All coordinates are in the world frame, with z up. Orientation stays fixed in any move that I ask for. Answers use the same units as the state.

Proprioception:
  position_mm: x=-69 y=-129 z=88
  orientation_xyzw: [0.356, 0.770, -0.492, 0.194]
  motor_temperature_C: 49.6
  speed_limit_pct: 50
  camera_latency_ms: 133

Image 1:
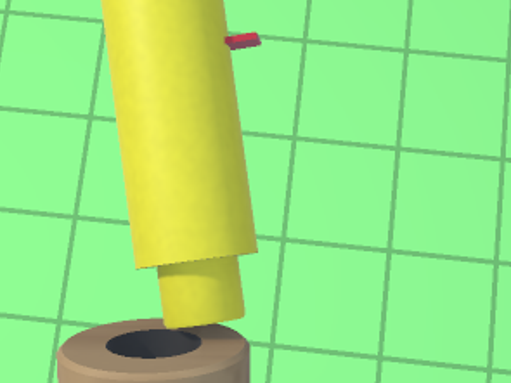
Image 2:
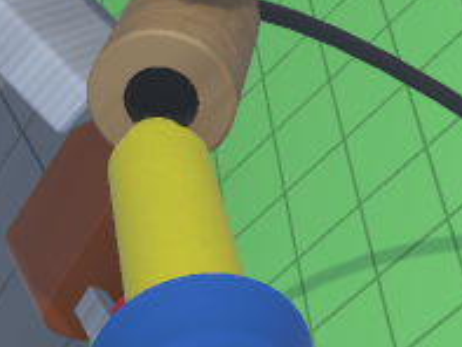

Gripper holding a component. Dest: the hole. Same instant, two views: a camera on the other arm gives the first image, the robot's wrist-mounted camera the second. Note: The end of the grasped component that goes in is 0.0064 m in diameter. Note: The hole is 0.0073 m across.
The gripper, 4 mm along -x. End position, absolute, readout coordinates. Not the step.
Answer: x=-73 y=-129 z=88
